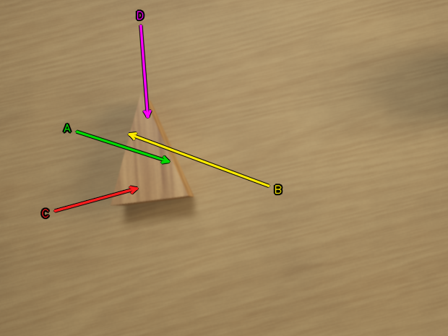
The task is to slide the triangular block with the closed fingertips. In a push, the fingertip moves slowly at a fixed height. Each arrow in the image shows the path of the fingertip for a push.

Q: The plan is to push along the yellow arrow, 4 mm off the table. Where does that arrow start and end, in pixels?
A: From (268, 185) to (129, 134)

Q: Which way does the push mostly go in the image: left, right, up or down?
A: left

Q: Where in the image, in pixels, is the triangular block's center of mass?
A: (151, 165)

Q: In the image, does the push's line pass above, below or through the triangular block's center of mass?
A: Above it

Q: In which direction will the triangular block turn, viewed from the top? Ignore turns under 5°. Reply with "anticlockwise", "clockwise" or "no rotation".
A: anticlockwise
